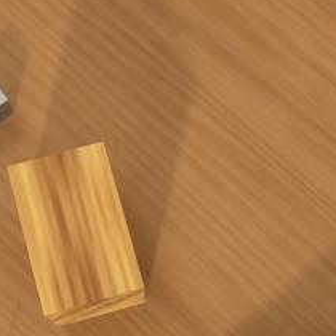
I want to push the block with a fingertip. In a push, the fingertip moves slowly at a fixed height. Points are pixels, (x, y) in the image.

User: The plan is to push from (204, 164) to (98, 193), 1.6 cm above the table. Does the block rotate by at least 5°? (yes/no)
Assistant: yes
